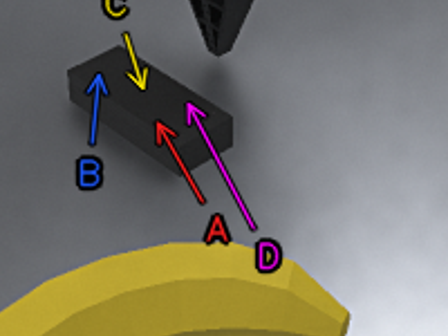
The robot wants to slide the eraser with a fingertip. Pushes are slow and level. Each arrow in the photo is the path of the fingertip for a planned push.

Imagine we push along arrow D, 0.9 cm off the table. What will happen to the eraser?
It slides, and turns counterclockwise by about 15° (seen from above).
